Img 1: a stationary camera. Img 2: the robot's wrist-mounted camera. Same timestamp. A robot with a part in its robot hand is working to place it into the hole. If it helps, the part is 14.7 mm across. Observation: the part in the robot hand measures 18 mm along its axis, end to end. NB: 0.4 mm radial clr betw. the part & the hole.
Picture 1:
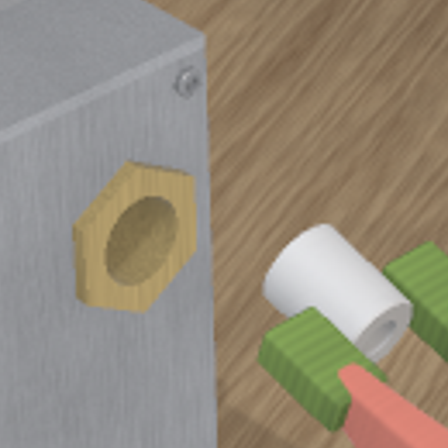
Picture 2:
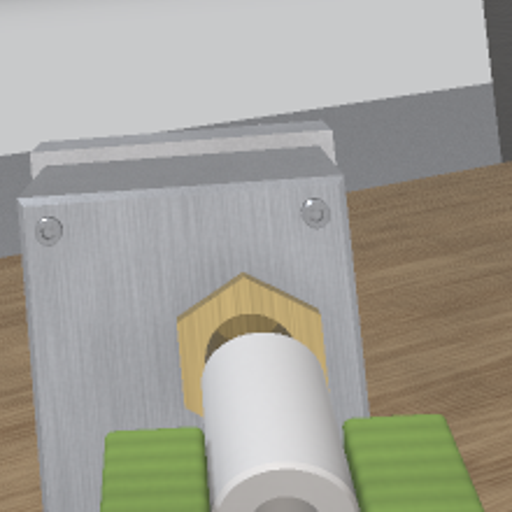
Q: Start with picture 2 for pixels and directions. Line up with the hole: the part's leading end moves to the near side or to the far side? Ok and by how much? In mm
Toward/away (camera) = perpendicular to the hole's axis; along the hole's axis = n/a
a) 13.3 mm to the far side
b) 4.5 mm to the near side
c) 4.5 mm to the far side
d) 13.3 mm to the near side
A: a
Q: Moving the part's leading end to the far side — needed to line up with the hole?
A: Yes
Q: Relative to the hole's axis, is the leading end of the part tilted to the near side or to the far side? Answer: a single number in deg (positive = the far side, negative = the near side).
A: -19
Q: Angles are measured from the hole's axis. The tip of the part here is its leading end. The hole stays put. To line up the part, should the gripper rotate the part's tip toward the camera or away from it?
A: Rotate the tip 19° away from the camera.
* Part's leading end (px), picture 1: (298, 262)
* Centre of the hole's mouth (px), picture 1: (141, 241)
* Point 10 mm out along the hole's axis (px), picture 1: (184, 267)
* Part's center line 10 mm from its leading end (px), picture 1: (343, 305)
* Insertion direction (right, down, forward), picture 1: [-0.75, -0.50, 0.43]
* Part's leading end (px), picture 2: (262, 383)
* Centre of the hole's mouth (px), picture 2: (252, 361)
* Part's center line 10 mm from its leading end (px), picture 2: (274, 456)
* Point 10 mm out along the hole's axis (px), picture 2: (257, 391)
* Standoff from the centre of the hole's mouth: 35.8 mm
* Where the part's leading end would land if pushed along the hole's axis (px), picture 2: (244, 278)
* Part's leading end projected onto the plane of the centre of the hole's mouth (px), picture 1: (138, 168)
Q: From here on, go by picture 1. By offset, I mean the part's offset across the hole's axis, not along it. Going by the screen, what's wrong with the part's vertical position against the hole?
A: It's high
